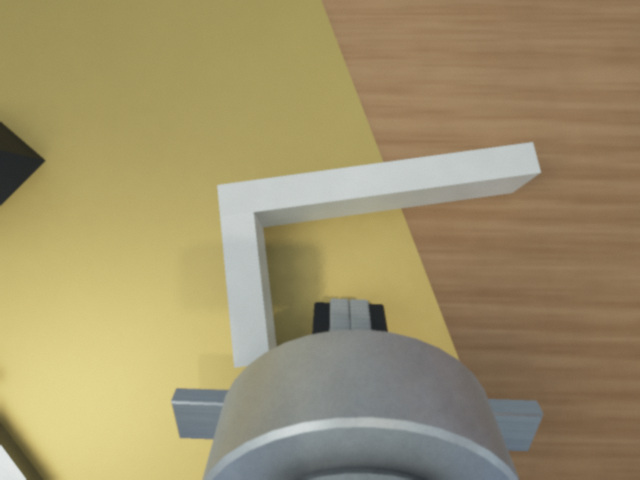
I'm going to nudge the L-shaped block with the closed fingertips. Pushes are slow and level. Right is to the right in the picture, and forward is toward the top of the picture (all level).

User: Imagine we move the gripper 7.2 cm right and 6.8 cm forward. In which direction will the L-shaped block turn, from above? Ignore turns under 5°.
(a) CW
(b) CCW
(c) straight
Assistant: b
